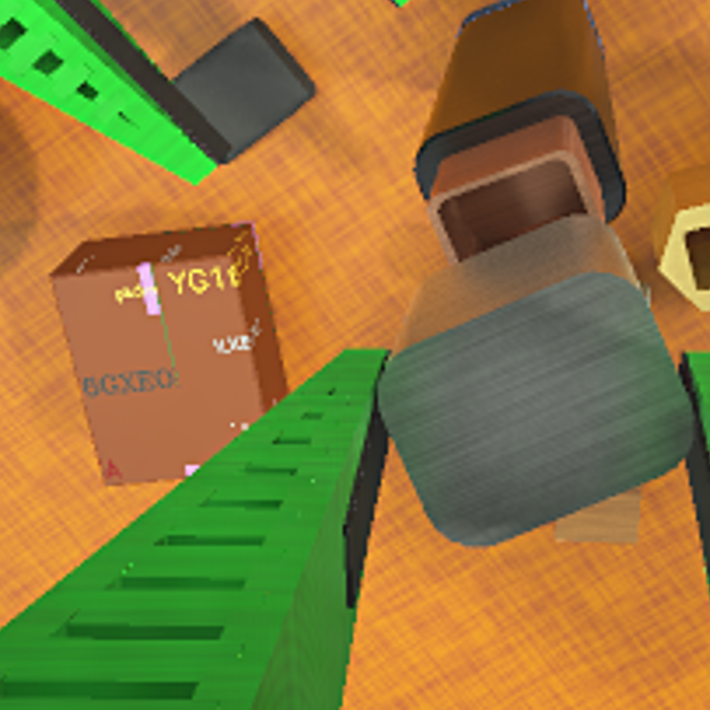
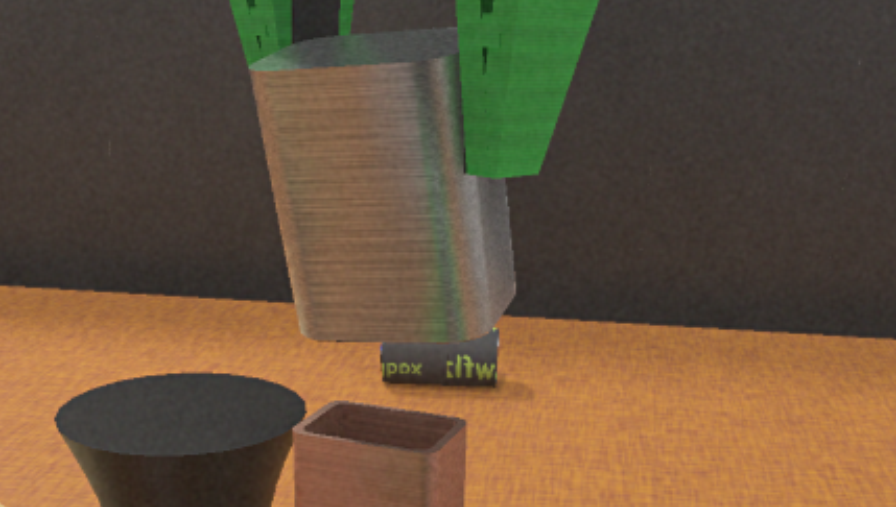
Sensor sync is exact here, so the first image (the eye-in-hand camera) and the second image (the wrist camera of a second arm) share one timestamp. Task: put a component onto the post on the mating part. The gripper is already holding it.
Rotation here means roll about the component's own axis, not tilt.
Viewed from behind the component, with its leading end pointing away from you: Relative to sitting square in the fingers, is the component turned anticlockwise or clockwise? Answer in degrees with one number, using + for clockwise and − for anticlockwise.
-24

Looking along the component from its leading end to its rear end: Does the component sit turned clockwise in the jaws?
yes

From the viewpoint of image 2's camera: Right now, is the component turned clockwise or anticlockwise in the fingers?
anticlockwise

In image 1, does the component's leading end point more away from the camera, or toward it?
away

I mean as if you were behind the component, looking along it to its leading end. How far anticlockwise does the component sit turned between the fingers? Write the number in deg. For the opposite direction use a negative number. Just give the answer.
24
